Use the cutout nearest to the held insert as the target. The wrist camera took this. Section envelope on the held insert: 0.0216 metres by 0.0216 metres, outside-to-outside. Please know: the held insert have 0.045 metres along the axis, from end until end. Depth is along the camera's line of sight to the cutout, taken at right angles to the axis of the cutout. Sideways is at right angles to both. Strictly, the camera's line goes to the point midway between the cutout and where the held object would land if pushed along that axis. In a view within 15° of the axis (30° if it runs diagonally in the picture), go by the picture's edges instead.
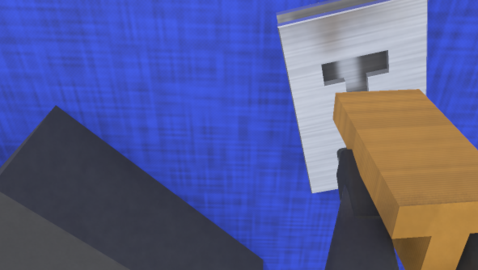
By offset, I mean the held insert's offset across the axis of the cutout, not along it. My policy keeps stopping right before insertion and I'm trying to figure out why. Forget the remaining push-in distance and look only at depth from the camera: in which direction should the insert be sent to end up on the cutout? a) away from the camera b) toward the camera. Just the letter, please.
a
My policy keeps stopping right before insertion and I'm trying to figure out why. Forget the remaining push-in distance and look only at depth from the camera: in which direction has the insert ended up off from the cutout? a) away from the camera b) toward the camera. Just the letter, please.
b
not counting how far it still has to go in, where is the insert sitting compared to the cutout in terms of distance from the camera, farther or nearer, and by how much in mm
nearer, 9 mm
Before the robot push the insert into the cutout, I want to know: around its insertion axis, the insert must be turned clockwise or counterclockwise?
Counterclockwise
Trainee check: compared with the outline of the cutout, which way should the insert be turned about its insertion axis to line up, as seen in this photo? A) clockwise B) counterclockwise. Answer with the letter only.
B
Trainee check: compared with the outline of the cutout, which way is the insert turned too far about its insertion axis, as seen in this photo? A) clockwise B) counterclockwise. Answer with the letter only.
A
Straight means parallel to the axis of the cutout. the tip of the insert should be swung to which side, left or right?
right
